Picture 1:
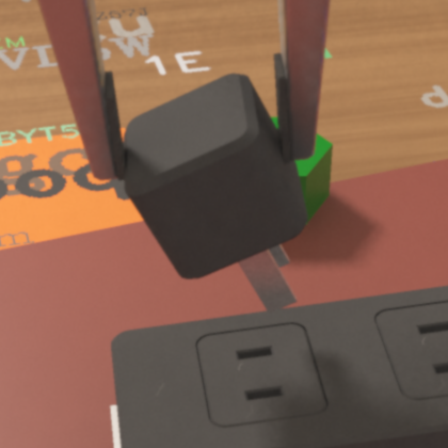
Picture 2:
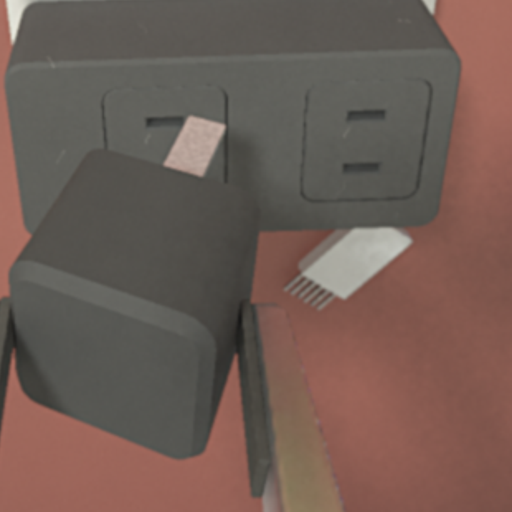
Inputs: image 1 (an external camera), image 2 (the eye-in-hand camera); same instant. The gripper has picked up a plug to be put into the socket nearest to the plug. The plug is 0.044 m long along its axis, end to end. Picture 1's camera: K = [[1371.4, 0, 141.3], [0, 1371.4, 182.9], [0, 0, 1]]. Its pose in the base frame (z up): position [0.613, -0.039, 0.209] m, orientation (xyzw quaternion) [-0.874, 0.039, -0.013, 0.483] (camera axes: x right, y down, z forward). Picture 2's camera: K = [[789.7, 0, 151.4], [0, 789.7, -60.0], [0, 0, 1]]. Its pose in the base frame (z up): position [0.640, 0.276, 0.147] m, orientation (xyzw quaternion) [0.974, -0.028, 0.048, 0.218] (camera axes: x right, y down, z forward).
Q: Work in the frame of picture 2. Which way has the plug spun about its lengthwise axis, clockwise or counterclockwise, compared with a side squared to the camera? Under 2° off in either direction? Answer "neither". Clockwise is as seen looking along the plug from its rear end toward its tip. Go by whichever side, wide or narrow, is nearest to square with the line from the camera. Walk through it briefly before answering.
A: Across its tip, its midline runs from (188, 147) to (223, 156)
Square to the camera, that would run from (189, 143) to (222, 160)
So it's rolled about 16° counterclockwise
Answer: counterclockwise
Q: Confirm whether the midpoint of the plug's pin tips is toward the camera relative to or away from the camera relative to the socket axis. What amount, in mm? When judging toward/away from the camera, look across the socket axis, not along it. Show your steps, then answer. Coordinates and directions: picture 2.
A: Picture 2: tip at (205, 151), socket at (166, 149)
Picture 1: tip at (279, 286), socket at (259, 372)
Let g be the gap along the axis, d the offset away from picture 2's camera, and s the offset to the right in picture 2
s ≈ 7.1 mm
In picture 2 it looks 0.6 mm out along the axis: 0.65 g + 0.76 d - 0.03 s = 0.6
In picture 1 it looks 17.1 mm out along the axis: 0.76 g - 0.65 d + 0.09 s = 17.1
Solving: g = 13.0 mm, d = -10.1 mm
Answer: toward, 10.1 mm
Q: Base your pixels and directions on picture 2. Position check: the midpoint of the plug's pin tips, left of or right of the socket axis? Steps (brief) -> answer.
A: Tip at (205, 151), socket at (166, 149)
Gap along the axis ≈ 13.1 mm
Pushed straight in, it lands at (200, 105)
Its miss has a component of 37.3 px right
Scale that way ≈ 5.26 px/mm
Offset = 37.3 / 5.26 = 7.1 mm
Answer: right
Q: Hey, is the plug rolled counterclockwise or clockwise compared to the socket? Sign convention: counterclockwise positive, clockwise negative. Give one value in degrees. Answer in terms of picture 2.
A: -4
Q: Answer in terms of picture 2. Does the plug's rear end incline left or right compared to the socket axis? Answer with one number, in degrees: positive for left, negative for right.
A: +21
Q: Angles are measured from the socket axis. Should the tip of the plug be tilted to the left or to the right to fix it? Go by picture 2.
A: The tip should be tilted to the left.
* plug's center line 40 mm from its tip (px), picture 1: (193, 141)
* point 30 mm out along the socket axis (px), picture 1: (249, 253)
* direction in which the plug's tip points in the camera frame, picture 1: [0.46, 0.73, 0.50]
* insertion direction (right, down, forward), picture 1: [0.11, 0.84, 0.54]
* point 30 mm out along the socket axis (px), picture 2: (171, 275)
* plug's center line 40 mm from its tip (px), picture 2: (113, 347)
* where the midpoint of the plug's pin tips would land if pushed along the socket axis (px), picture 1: (283, 336)
